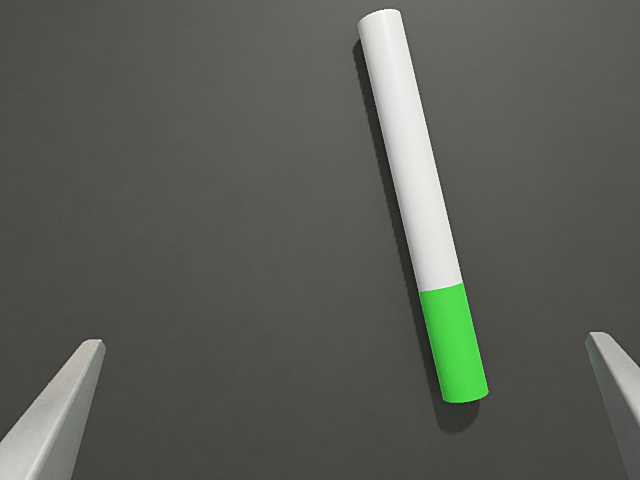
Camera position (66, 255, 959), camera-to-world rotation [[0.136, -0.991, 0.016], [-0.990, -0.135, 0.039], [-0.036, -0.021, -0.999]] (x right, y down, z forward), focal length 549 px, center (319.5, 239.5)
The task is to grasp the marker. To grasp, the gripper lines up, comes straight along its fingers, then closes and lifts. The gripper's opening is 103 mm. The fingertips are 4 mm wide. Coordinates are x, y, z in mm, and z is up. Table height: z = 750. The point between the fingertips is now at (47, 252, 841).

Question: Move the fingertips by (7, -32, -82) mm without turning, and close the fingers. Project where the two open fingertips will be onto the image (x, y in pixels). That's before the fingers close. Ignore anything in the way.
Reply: (289, 300) and (576, 295)

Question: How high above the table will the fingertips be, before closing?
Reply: 9 mm

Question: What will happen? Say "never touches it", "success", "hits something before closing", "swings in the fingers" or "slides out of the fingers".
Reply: success

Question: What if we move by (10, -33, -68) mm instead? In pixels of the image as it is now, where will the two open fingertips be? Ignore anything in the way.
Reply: (290, 294) and (600, 289)

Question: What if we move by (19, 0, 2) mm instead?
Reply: (112, 257) and (603, 248)
